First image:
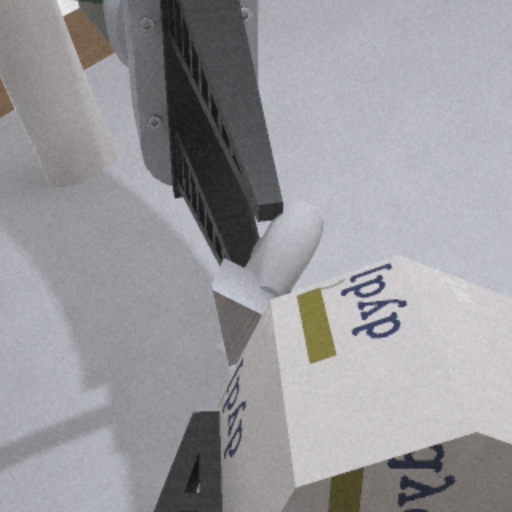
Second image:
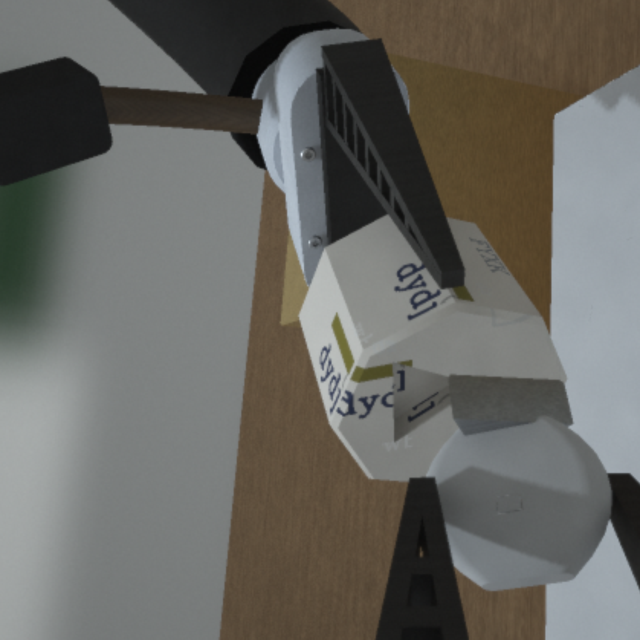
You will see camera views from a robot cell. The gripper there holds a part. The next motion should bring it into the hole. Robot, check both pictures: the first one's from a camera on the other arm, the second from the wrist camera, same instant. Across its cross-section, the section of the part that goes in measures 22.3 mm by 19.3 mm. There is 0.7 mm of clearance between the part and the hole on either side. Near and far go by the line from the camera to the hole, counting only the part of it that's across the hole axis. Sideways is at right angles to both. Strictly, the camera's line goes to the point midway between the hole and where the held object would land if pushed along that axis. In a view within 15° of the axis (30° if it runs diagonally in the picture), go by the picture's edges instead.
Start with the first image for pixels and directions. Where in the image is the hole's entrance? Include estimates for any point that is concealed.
(360,360)
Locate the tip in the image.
(250,332)
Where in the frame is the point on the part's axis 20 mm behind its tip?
(274,268)
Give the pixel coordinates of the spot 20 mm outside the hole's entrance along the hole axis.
(342,298)
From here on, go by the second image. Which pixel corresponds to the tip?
(496,393)
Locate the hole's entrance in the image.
(424,397)
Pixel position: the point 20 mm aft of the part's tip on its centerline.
(512,494)
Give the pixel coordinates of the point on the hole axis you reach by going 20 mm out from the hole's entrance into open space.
(454,465)
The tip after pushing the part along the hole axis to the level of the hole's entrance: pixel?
(460,329)
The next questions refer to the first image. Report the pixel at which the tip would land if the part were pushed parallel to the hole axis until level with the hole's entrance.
(255,397)
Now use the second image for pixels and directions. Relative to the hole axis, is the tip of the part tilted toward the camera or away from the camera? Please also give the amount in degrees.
toward, 12.9°
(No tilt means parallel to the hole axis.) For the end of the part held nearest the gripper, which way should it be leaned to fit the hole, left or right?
right
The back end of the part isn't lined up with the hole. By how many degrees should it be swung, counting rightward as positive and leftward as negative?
+17.1°
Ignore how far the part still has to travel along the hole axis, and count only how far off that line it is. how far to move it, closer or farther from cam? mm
farther, 13.9 mm
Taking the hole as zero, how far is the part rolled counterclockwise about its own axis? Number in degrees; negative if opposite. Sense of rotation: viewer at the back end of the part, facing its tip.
21.9
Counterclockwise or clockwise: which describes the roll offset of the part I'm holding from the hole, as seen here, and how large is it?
Counterclockwise, 21.9°.
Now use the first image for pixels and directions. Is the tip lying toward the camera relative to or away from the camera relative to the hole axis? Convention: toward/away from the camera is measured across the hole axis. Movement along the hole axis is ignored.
away
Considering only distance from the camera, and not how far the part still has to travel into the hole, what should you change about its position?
Move it closer to the camera
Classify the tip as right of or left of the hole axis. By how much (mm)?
left, 19.1 mm
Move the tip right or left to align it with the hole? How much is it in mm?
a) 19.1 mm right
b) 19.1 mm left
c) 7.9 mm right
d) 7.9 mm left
a
